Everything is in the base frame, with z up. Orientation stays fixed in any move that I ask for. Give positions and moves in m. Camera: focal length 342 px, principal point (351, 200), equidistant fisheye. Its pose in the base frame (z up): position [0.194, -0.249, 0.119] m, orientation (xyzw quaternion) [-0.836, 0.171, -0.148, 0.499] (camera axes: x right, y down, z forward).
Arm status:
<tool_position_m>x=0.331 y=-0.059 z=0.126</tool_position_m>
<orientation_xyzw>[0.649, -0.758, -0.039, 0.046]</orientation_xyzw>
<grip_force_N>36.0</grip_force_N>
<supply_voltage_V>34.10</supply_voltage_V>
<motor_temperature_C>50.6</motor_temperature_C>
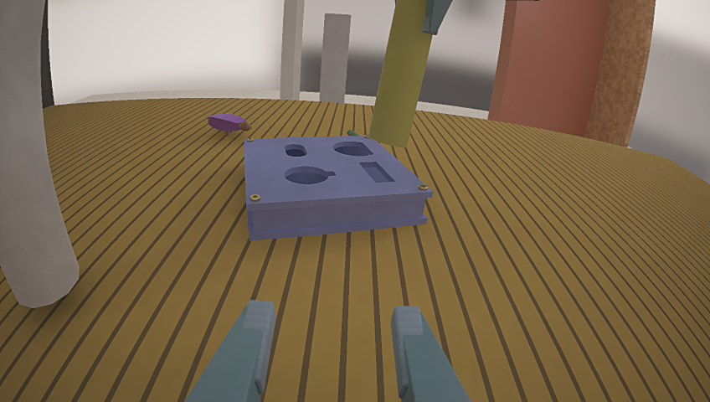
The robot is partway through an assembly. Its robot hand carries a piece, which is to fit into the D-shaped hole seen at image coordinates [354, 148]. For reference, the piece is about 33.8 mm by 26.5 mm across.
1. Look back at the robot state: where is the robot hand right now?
x=0.331 y=-0.059 z=0.126

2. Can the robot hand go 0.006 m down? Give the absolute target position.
x=0.331 y=-0.059 z=0.120
